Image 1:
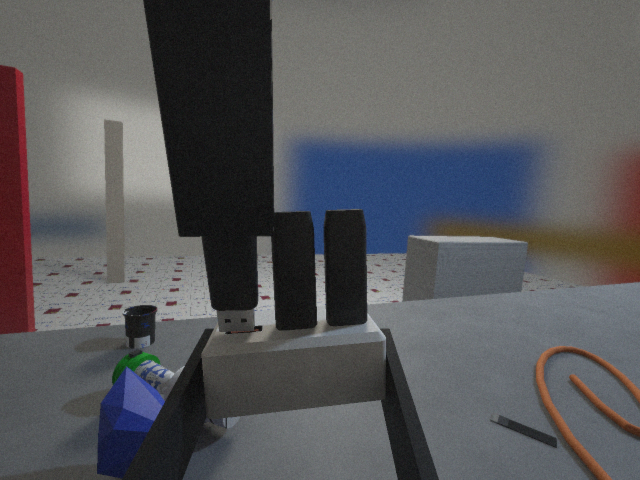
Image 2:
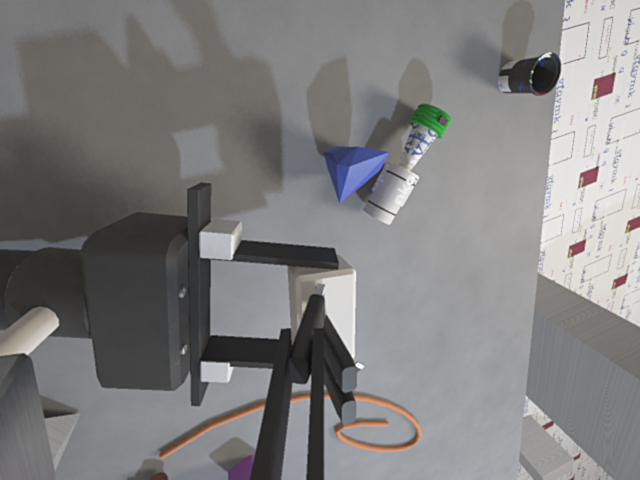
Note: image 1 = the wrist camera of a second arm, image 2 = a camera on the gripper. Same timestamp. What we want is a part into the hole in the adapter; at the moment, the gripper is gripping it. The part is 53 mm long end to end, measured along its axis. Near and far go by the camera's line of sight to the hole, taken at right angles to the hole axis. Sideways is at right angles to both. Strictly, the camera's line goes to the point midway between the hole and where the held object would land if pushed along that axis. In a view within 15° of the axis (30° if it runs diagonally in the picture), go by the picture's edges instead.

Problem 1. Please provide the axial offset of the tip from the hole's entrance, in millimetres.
1 mm
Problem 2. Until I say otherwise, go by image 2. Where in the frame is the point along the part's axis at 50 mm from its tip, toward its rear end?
(300, 364)
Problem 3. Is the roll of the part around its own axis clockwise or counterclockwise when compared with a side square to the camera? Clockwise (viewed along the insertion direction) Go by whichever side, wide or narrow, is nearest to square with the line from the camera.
Counterclockwise
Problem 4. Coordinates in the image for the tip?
(321, 293)
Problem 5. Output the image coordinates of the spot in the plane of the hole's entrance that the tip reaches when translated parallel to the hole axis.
(320, 292)
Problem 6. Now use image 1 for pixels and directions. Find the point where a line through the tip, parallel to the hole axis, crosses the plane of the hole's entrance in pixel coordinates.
(237, 330)
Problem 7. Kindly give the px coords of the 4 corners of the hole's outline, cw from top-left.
(227, 328), (262, 325), (261, 331), (224, 334)
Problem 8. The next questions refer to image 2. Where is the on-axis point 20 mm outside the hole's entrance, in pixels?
(333, 316)
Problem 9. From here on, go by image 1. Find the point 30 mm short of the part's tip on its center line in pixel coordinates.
(231, 259)
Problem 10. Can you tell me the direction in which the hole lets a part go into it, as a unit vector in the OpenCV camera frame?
[0.03, 0.99, 0.12]
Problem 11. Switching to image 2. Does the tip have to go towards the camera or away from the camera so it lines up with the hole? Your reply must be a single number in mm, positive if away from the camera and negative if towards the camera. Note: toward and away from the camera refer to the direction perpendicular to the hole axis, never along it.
2
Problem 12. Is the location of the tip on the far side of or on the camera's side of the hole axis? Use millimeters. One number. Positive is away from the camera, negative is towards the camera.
-2
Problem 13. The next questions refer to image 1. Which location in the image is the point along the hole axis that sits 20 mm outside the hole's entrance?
(240, 274)
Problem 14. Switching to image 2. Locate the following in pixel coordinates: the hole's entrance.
(320, 296)
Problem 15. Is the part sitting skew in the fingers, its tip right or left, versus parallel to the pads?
Right
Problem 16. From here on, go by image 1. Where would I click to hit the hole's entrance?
(244, 329)
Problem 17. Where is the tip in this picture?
(237, 326)
